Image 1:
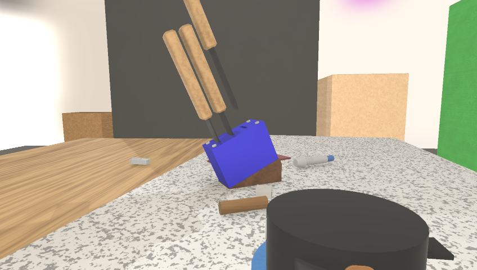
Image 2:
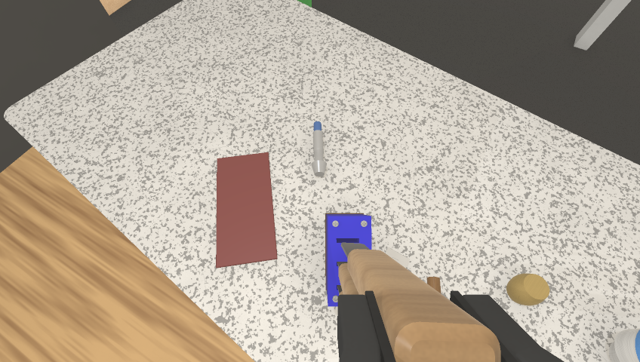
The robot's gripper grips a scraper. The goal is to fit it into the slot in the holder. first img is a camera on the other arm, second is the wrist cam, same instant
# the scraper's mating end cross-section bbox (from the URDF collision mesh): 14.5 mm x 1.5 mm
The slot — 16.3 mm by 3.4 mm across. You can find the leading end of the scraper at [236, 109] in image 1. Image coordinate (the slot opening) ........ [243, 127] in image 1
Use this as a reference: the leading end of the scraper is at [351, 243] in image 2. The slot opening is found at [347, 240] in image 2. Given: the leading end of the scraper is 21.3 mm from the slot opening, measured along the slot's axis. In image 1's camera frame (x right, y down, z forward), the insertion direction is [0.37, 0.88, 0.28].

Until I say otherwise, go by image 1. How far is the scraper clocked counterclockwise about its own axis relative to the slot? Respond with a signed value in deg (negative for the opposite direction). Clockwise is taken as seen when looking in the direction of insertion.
-3

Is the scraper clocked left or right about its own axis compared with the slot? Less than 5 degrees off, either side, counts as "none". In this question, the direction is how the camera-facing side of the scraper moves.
none

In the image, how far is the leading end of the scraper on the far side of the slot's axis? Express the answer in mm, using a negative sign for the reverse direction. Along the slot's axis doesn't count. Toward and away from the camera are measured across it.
-0.2

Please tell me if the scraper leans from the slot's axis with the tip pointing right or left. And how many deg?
0 degrees
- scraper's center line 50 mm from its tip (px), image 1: [217, 64]
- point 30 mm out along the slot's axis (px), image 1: [232, 101]
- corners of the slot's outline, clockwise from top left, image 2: [336, 238], [359, 238], [359, 242], [336, 242]
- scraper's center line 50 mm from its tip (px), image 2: [361, 255]
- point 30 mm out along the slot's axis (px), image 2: [352, 245]
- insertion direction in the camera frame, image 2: [0.00, 0.08, 1.00]
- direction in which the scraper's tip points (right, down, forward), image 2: [0.00, 0.08, 1.00]
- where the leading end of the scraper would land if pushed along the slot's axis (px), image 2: [348, 239]
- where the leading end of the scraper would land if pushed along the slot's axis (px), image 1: [243, 127]
